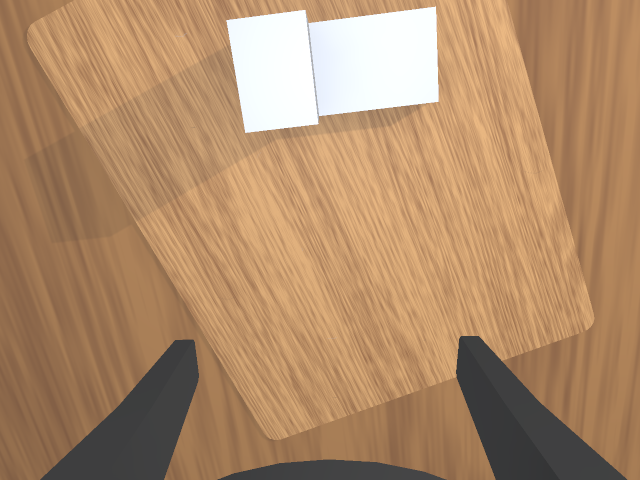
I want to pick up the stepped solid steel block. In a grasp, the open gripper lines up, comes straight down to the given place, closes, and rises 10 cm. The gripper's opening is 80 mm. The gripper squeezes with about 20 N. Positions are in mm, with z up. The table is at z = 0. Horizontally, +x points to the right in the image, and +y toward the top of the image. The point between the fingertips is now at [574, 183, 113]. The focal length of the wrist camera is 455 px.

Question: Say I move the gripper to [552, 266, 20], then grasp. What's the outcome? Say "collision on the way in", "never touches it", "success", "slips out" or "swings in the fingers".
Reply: success
